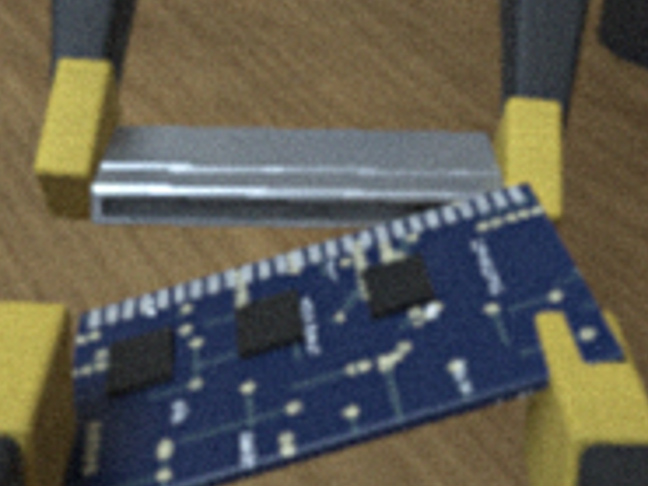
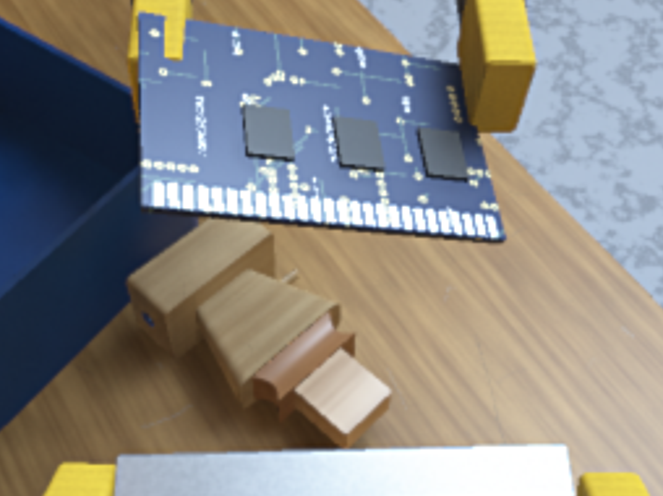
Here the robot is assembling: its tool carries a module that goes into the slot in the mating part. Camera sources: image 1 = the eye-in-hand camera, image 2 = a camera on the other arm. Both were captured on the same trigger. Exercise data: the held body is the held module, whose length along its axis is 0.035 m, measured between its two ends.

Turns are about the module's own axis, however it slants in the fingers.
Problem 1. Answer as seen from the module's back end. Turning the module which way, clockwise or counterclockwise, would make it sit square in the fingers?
clockwise
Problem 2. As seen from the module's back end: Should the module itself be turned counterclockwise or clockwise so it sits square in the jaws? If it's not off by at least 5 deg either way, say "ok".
clockwise
